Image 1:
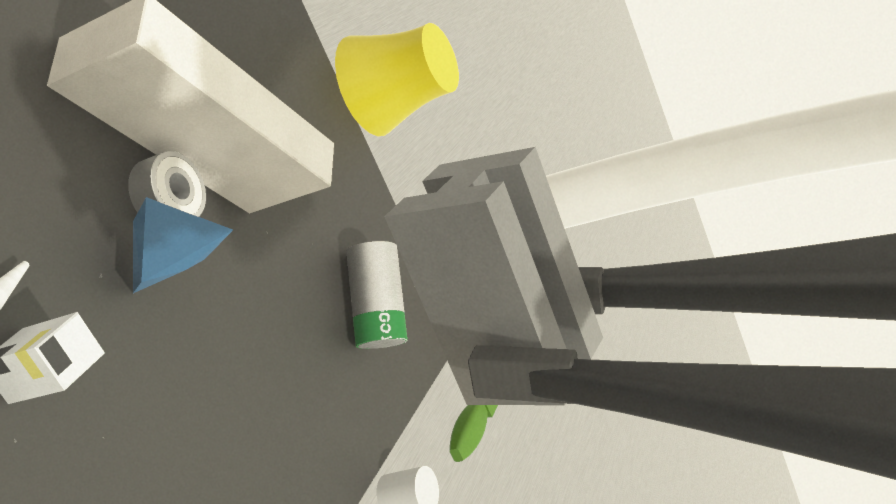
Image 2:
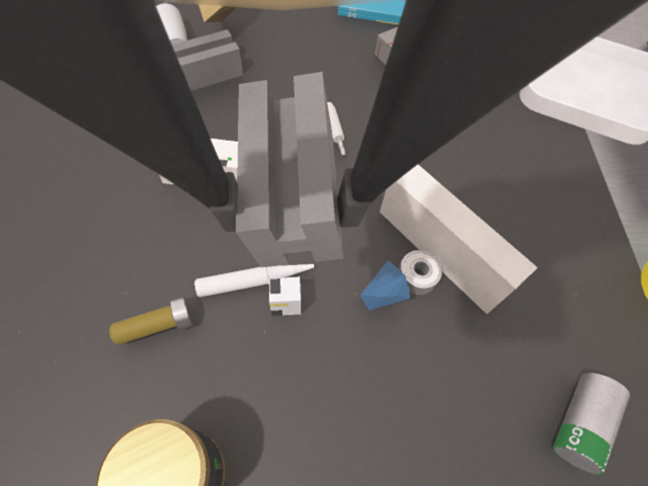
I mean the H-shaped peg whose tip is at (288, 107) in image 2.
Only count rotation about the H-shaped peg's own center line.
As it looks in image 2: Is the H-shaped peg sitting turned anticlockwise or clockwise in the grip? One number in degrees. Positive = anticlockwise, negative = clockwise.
10
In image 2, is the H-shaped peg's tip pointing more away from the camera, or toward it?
away
